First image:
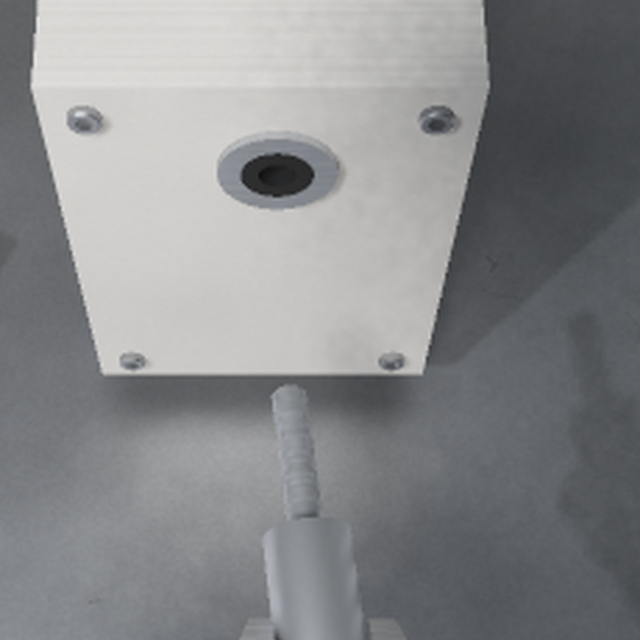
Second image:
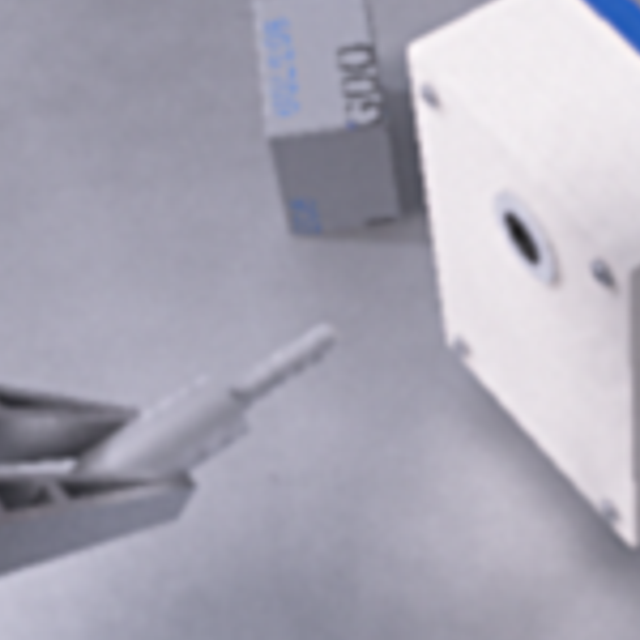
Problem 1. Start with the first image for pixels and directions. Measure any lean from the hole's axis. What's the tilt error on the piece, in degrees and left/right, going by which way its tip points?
6.0° left
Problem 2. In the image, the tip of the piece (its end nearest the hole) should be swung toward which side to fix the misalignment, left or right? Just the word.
right
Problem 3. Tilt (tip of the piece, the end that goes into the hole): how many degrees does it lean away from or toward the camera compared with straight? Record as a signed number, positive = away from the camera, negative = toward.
2.9°
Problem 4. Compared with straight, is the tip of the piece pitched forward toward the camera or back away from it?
The tip is pitched back away from the camera.
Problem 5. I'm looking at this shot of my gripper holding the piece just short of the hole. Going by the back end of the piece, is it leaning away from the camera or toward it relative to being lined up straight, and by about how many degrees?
Toward the camera, 2.9°
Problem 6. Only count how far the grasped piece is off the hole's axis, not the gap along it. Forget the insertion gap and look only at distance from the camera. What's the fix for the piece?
Move it away from the camera.
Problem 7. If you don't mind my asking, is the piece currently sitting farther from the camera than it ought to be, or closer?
closer
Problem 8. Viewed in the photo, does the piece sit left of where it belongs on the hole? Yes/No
No
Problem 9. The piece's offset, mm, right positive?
1.2 mm
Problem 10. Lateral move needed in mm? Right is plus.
-1.2 mm
